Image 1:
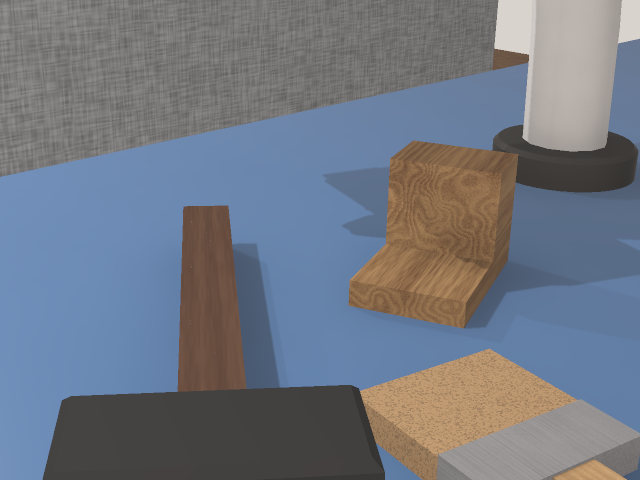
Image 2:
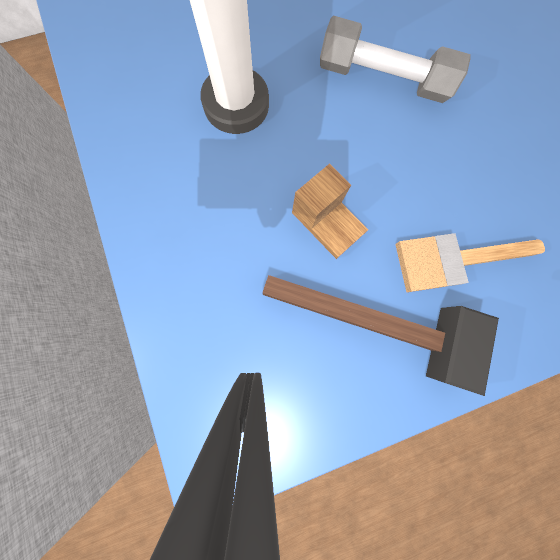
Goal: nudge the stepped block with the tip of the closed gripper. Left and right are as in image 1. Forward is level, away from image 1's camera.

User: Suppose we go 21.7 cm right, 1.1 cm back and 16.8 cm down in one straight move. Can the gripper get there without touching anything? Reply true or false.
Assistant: false
